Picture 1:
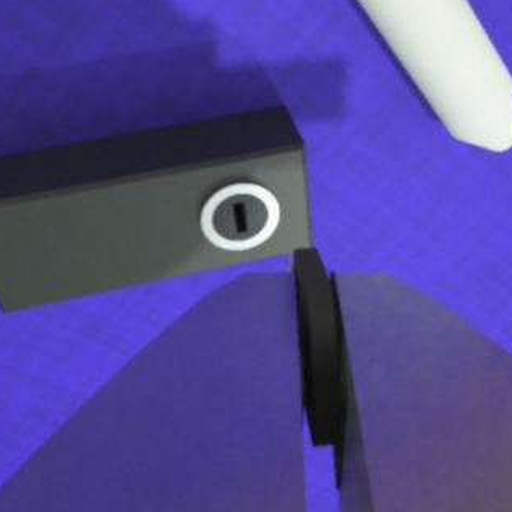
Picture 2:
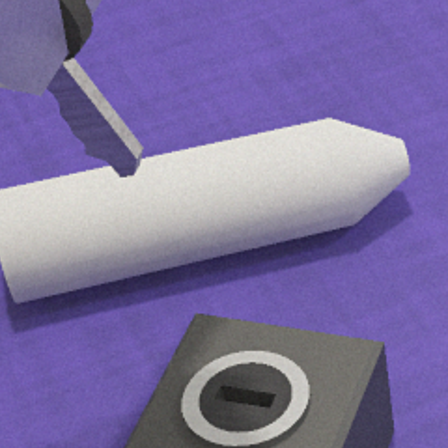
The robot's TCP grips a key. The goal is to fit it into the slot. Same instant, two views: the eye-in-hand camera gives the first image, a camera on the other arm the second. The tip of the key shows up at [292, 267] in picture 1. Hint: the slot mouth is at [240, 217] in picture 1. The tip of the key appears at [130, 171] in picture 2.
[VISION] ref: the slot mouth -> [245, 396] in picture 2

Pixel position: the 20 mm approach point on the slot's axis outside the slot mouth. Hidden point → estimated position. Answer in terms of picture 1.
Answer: [255, 269]
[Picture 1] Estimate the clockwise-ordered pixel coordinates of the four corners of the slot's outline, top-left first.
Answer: [232, 203], [244, 201], [248, 231], [237, 233]
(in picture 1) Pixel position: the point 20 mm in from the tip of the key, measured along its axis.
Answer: [304, 308]
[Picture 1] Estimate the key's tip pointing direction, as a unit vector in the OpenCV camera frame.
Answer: [-0.07, -0.18, 0.98]
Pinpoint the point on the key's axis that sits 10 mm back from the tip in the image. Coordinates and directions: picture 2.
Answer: [88, 118]
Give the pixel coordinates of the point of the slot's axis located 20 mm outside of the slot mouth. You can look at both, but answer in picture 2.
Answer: [225, 302]
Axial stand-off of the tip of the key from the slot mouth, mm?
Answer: 37.4 mm
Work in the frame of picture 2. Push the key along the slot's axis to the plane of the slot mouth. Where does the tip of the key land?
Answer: [177, 358]
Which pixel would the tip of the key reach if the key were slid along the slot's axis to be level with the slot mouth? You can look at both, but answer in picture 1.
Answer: [256, 167]
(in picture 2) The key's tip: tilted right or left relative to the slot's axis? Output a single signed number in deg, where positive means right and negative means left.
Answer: 21.2
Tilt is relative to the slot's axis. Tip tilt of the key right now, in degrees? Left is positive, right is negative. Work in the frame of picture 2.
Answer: -21.2°
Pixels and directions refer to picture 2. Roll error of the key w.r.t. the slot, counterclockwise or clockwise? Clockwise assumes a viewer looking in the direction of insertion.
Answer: Clockwise
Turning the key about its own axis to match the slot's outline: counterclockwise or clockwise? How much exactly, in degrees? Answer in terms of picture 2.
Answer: 5.4° counterclockwise
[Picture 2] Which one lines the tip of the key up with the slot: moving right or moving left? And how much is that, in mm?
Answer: 8.6 mm right
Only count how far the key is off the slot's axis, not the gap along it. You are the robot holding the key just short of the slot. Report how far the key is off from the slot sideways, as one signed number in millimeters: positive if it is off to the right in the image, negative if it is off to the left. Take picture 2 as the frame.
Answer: -8.6 mm
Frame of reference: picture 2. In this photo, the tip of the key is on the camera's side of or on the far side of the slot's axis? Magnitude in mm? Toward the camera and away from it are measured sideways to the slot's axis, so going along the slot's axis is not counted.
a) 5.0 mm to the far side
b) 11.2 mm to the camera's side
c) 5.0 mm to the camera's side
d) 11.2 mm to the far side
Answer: d
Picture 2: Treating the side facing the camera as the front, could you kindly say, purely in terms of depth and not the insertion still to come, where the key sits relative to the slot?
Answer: Behind it
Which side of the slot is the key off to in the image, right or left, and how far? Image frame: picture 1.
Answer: Right, 7.2 mm
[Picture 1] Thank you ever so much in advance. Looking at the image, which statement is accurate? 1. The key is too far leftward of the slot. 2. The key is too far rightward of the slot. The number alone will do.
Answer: 2
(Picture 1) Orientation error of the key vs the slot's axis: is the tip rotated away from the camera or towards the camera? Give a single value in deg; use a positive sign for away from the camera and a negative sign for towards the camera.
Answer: 22.0
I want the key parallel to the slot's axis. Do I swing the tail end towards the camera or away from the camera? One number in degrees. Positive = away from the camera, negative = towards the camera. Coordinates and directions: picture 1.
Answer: 22.0
